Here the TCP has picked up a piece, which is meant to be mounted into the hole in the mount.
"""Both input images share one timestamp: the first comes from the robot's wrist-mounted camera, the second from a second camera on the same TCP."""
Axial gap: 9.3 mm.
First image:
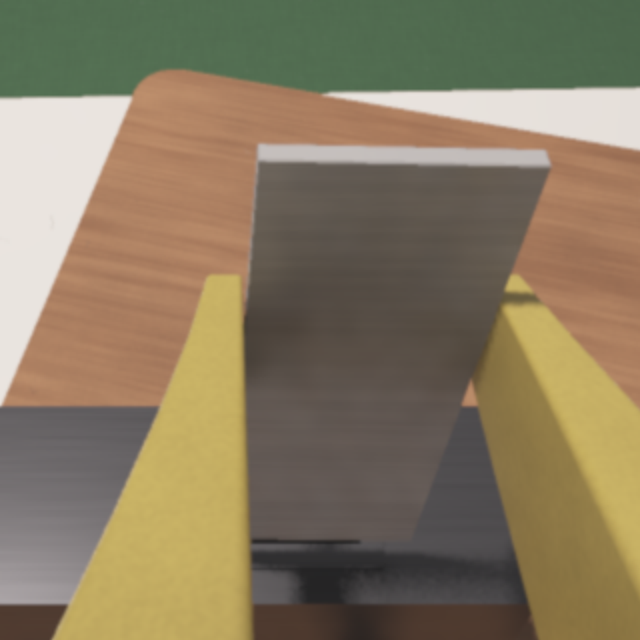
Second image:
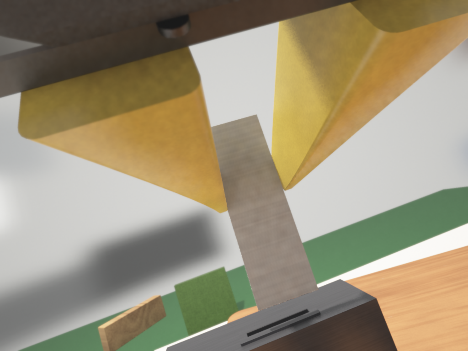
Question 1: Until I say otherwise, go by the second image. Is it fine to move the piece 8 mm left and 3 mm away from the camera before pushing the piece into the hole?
No. Swing the piece's rear end 3° towards the camera, pivoting on its tip. Then make that move, and guide it straight in.
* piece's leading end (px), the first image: (318, 533)
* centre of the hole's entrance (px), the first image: (269, 531)
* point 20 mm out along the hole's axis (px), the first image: (273, 485)
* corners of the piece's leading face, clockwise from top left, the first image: (228, 524), (408, 526), (410, 541), (228, 539)
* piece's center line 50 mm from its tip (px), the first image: (354, 376)
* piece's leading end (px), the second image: (288, 299)
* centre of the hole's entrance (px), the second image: (278, 322)
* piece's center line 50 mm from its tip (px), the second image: (255, 199)
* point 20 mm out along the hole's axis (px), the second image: (264, 281)
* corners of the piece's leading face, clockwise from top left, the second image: (257, 309), (316, 288), (318, 289), (258, 311)
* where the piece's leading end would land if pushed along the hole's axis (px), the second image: (295, 319)
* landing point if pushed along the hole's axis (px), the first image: (315, 552)
